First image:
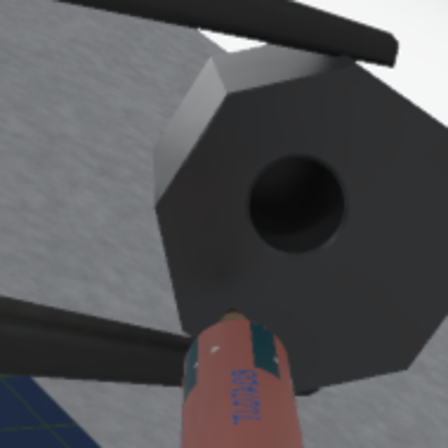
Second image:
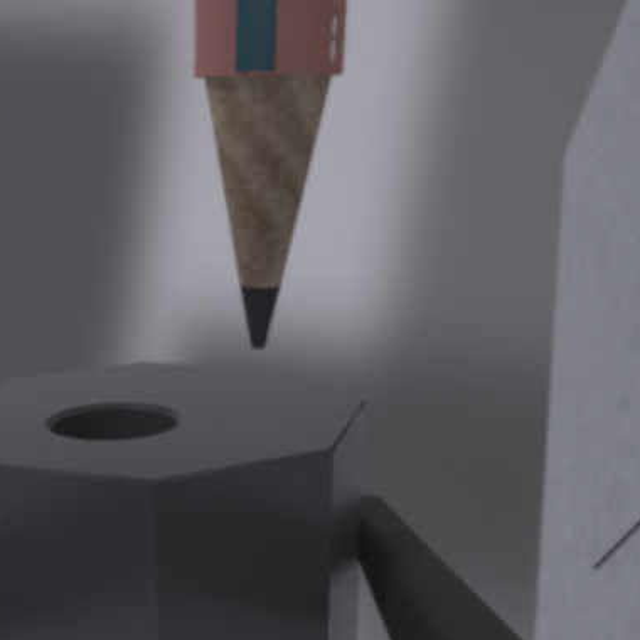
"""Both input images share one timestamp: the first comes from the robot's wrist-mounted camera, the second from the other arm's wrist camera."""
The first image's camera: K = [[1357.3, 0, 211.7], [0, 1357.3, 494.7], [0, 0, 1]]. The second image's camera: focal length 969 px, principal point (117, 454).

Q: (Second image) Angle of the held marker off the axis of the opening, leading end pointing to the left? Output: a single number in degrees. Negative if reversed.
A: 2

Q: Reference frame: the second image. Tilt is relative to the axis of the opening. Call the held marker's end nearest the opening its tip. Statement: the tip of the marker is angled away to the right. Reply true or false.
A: false

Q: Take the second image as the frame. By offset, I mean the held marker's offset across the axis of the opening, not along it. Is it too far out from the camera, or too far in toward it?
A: Too far in toward the camera, 6.6 mm.

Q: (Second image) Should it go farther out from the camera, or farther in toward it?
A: Farther out from the camera, 6.6 mm.

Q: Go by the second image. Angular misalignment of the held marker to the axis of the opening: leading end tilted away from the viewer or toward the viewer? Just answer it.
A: Away

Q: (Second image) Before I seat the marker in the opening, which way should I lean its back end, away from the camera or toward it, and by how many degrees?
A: Away from the camera, by 2 degrees.
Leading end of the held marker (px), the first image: (232, 313)
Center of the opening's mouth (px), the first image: (297, 207)
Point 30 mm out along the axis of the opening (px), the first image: (320, 252)
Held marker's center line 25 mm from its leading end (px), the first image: (236, 368)
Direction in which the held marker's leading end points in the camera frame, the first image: [0.00, -0.41, 0.91]
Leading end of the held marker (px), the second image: (258, 347)
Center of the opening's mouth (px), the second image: (113, 420)
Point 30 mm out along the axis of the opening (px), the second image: (101, 144)
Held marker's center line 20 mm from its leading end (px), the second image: (265, 144)
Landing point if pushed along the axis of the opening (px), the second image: (257, 433)
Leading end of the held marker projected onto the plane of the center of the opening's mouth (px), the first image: (229, 296)

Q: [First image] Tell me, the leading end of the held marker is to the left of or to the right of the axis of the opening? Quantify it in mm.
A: Left, 10.2 mm

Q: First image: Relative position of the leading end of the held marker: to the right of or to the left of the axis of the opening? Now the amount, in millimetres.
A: Left, 10.2 mm

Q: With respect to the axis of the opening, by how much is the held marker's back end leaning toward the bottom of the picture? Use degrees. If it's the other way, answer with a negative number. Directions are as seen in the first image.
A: 1

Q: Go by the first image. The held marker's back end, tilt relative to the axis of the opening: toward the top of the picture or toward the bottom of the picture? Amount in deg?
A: Down, 1°
